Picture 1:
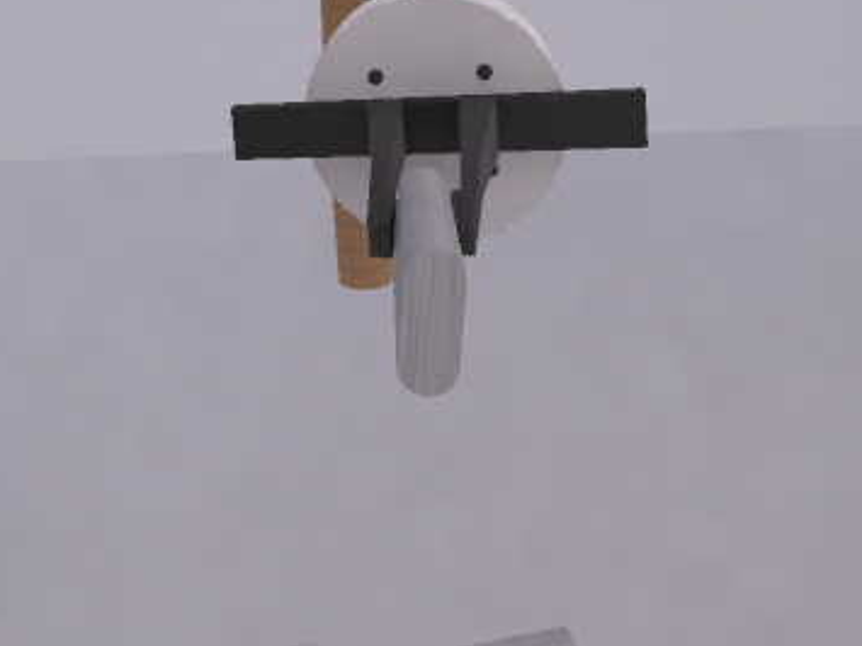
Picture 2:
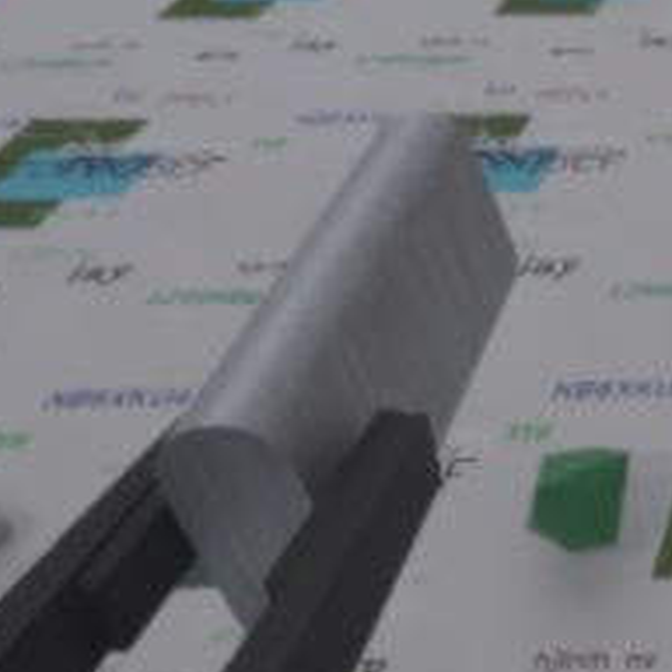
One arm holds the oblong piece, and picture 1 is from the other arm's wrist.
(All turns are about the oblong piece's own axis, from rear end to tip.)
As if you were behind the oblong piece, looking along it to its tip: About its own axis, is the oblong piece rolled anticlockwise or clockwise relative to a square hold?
Anticlockwise
